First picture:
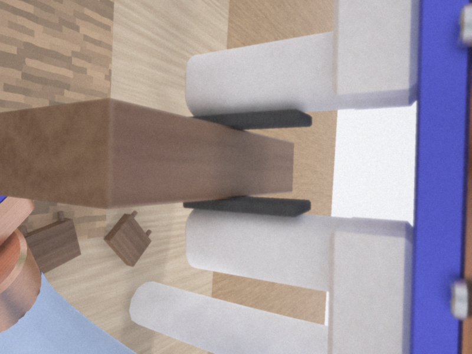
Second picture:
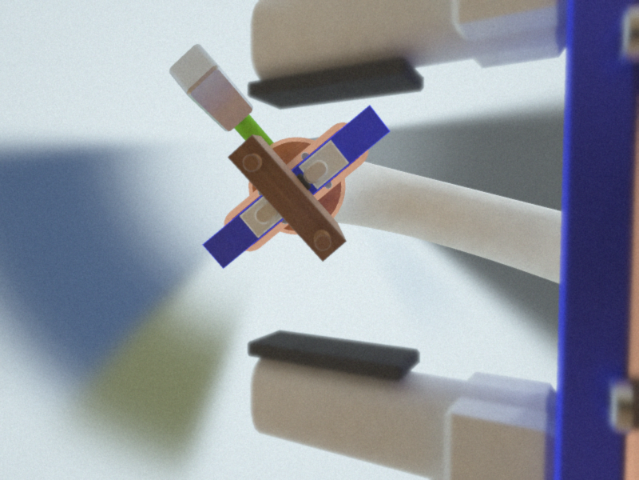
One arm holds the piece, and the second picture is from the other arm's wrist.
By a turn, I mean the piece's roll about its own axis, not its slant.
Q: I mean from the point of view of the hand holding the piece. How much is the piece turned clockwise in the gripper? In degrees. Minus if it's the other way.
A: +2
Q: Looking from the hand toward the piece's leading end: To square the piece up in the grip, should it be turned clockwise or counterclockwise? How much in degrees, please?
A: Counterclockwise, 2°
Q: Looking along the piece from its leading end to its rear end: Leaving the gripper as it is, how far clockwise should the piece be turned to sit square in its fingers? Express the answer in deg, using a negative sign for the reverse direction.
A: +2
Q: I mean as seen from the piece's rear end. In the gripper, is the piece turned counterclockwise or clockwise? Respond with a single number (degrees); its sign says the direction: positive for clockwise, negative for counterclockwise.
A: +2
